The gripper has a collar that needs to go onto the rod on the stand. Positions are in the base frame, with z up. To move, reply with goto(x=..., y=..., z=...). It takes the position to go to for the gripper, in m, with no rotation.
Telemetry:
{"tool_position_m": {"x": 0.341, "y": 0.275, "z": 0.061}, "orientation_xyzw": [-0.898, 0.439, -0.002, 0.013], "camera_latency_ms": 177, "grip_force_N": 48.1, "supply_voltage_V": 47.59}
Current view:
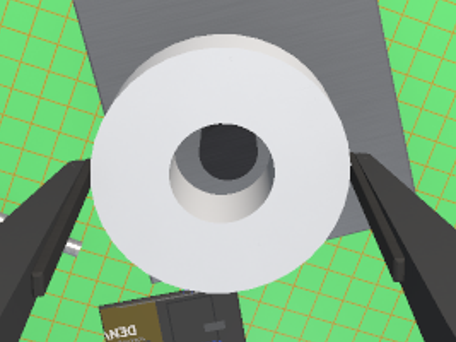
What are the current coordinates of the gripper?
{"x": 0.341, "y": 0.275, "z": 0.061}

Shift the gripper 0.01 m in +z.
goto(x=0.341, y=0.275, z=0.071)
